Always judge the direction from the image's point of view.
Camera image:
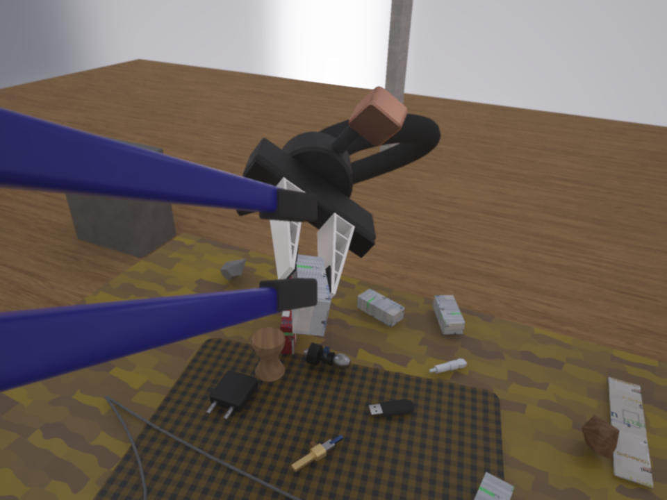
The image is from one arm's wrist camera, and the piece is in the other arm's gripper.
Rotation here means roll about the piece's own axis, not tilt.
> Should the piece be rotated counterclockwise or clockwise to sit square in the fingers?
clockwise
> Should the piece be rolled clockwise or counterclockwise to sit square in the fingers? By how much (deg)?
clockwise, 27.4 degrees
